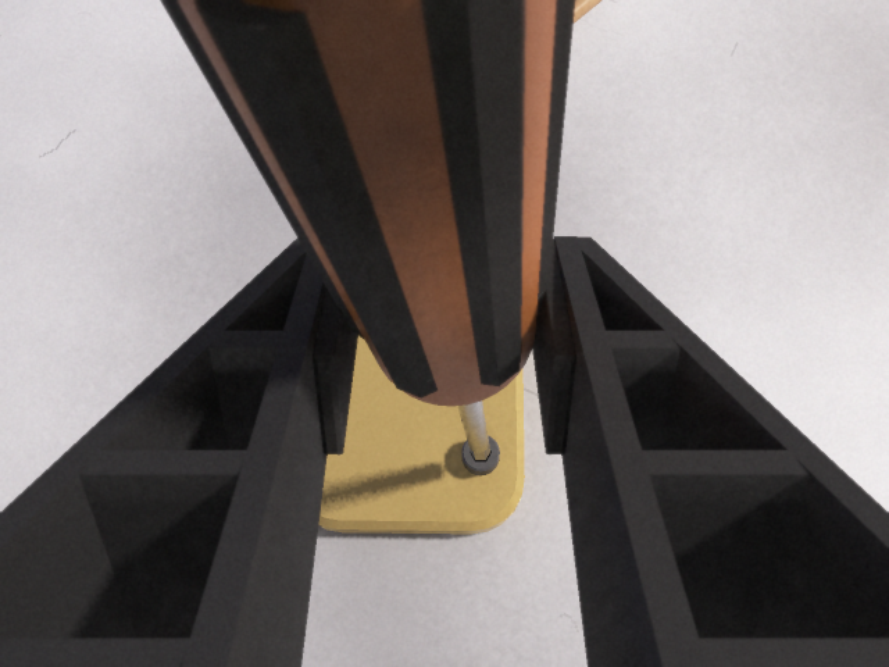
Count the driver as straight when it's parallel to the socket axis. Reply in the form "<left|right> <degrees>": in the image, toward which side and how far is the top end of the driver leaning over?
left 3
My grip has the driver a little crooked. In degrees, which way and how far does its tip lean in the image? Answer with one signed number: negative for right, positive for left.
-3°
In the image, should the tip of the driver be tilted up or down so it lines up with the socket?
down
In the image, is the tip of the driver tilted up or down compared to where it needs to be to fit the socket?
up
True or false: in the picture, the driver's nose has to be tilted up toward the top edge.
False
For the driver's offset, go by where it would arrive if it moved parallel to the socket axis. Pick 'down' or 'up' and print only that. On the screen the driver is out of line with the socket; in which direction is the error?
down
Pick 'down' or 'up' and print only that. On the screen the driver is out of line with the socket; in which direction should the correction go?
up
